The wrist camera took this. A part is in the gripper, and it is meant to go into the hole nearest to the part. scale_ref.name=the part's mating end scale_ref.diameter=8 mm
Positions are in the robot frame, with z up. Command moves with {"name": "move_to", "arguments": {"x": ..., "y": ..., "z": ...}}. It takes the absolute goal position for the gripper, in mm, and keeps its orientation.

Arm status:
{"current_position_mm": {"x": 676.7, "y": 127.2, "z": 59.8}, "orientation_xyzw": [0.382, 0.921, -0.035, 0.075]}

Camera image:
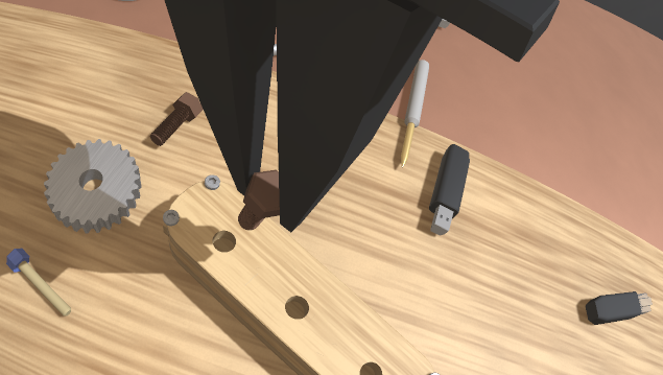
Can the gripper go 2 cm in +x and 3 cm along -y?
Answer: {"name": "move_to", "arguments": {"x": 696.7, "y": 97.2, "z": 59.8}}
